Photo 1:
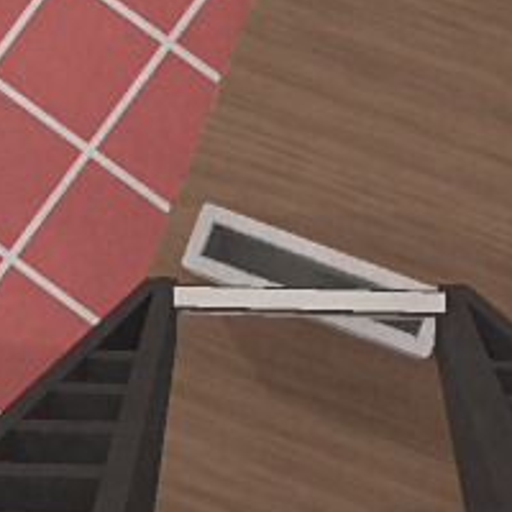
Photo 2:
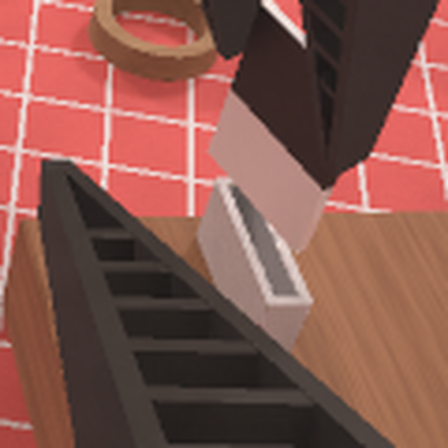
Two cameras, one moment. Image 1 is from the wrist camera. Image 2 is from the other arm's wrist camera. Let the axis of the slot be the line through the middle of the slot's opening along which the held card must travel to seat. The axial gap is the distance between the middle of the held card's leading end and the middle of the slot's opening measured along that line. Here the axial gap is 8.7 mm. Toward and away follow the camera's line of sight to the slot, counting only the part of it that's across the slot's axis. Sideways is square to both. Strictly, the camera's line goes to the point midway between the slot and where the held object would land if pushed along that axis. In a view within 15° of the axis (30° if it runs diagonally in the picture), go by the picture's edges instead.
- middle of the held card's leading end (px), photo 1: (301, 306)
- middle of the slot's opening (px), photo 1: (315, 279)
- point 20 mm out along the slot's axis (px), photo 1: (312, 265)
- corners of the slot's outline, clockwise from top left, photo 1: (214, 222), (430, 303), (418, 337), (201, 255)
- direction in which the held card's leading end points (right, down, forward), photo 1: [0.03, 0.00, 1.00]
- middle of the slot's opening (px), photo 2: (262, 238)
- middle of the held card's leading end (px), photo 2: (254, 200)
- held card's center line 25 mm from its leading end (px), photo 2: (300, 86)
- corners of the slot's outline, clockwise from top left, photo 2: (228, 184), (250, 184), (299, 295), (275, 296)
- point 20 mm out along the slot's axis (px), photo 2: (297, 147)
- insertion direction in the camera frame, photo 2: [-0.09, 0.72, 0.69]
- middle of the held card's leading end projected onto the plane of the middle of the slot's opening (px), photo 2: (240, 238)
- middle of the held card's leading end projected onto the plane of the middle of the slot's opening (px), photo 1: (302, 310)

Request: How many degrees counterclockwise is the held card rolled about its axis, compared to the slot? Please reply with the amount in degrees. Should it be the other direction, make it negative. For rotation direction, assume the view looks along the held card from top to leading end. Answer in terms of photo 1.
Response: 19

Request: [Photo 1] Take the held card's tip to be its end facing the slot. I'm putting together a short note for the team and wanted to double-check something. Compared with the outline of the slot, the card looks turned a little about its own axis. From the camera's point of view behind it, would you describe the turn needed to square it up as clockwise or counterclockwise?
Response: Clockwise

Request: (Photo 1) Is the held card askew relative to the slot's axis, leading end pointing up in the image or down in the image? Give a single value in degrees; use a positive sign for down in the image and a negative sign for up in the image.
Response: -2

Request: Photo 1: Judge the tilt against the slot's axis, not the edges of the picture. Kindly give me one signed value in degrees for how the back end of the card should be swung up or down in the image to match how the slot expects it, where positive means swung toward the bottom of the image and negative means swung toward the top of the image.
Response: -2°

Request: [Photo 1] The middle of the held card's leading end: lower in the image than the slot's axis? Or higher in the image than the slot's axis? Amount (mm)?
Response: lower, 3.5 mm
